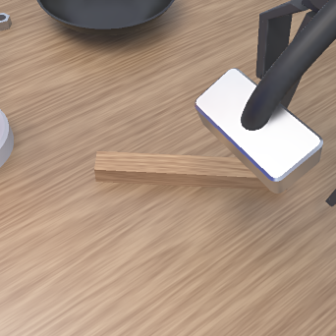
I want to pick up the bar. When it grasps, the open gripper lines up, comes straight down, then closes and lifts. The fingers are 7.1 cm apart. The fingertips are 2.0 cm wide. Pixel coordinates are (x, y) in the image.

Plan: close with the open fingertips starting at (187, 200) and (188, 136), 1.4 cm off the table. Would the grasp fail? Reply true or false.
false
